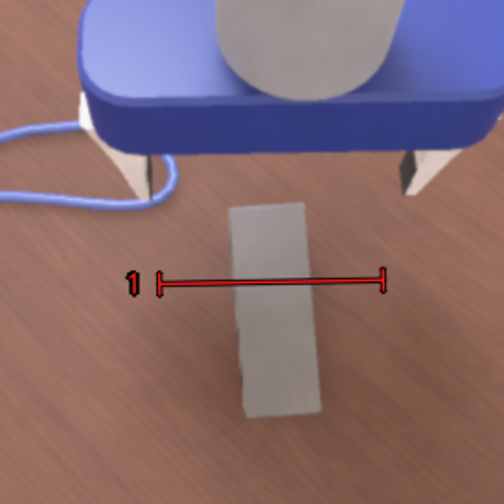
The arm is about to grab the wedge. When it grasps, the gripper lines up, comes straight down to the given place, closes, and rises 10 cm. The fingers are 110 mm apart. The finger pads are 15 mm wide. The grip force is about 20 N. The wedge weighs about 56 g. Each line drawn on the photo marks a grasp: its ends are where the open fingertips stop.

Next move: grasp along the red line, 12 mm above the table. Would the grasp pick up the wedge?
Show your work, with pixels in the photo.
Open fingertips: (159, 284) and (383, 280)
Way in: clear.
The fingers overlap it by 14 mm from their tips.
Width at the pads: 36 mm
Once gripped, the pads press on it head-on.
Weight: about 56 g
Center of mass: (270, 287), 3 mm horizontally from the middle of where it's gripped
The pads can hold that.
Answer: Yes.
